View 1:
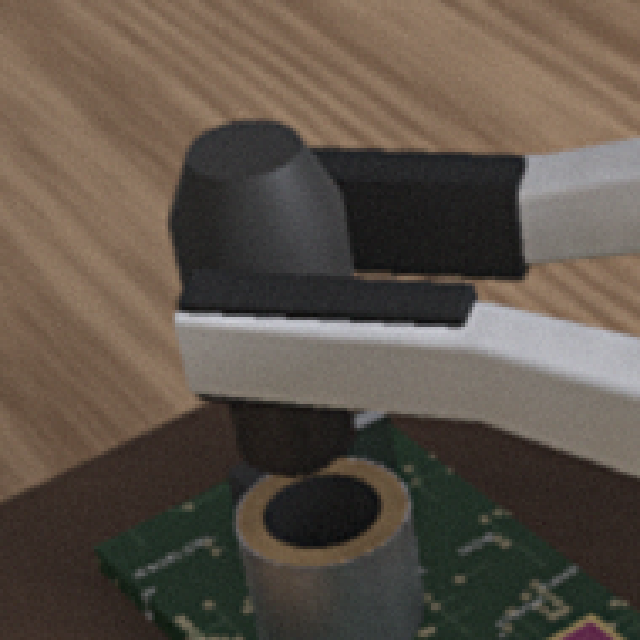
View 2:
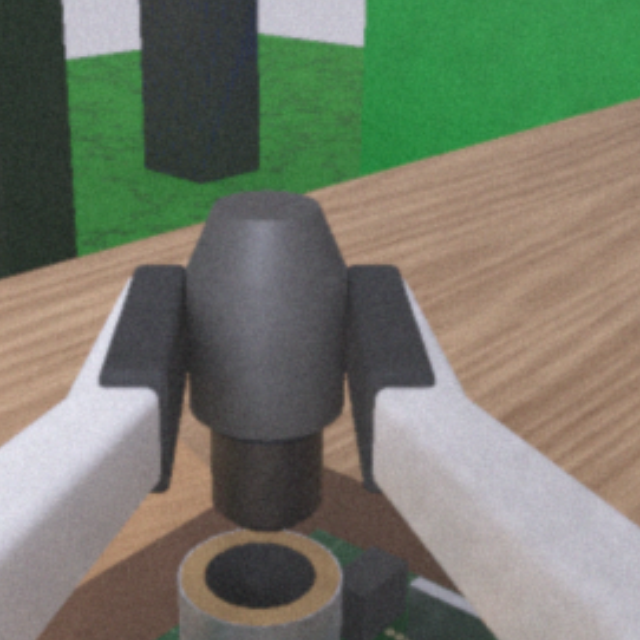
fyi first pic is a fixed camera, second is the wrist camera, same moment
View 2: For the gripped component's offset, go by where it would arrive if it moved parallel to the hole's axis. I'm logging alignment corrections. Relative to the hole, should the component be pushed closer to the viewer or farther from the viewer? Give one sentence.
It should be pushed closer to the viewer.
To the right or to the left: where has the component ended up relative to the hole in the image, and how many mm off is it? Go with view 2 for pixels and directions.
To the right, 0.8 mm
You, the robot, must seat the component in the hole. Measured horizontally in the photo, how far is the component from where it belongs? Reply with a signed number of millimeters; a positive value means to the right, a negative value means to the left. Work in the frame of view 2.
+0.8 mm
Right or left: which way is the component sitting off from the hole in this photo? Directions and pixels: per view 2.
right
